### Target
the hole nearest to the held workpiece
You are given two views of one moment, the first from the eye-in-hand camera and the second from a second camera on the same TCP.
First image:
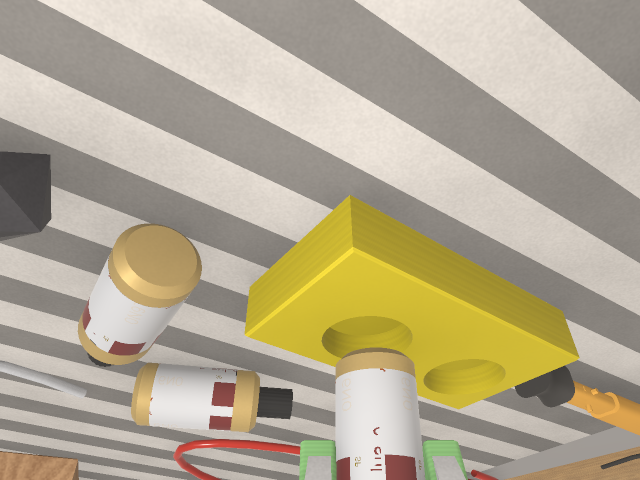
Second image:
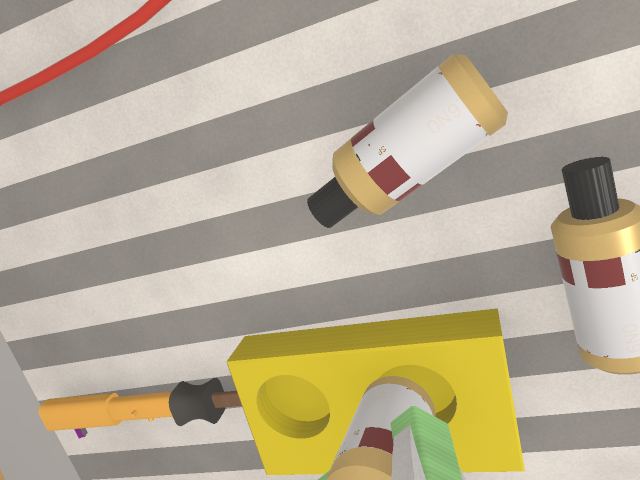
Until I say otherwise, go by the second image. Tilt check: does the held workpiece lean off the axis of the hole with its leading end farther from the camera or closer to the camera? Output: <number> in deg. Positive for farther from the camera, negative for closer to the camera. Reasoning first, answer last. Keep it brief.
If it were straight, the held workpiece would be seen about 39° from end-on
It's seen about 35° from end-on
Its back end leans 39 - 35 = 4° closer to the camera, so its leading end points farther from the camera
So: +4

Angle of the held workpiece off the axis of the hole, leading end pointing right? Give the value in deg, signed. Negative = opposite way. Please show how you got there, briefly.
Leading end at (399, 405)
20 mm back along its center line: (385, 450)
If it were straight, that would be at (391, 457)
The difference has a component of 7.0 px left
At about 4.12 px/mm, that's 7.0 / 4.12 = 1.7 mm
Its back end leans asin(1.7 / 20) = 5° that way, so its leading end points right
So: +5

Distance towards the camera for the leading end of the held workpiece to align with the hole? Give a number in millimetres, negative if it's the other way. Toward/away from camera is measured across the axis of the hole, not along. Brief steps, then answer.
The second image: leading end at (399, 405), hole at (413, 400)
The first image: leading end at (374, 359), hole at (366, 340)
Let g be the gap along the axis, d the offset away from the second image's camera, and s the offset to the right in the second image
s ≈ -3.9 mm
In the second image it looks 2.0 mm out along the axis: 0.61 g + 0.79 d + 0.02 s = 2.0
In the first image it looks 5.1 mm out along the axis: 0.87 g - 0.24 d - 0.42 s = 5.1
Solving: g = 3.9 mm, d = -0.4 mm
So: -0.4

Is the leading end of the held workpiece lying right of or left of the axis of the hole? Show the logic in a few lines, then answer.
Leading end at (399, 405), hole at (413, 400)
Gap along the axis ≈ 3.8 mm
Pushed straight in, it lands at (400, 396)
Its miss has a component of 13.8 px left
Scale that way ≈ 3.53 px/mm
Offset = 13.8 / 3.53 = 3.9 mm
So: left
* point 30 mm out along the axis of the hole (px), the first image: (374, 458)
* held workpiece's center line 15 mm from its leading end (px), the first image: (377, 417)
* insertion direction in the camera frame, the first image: [0.00, -0.76, 0.65]
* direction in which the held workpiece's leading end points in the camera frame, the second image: [0.32, -0.26, 0.91]
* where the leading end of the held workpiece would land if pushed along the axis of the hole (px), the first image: (373, 346)
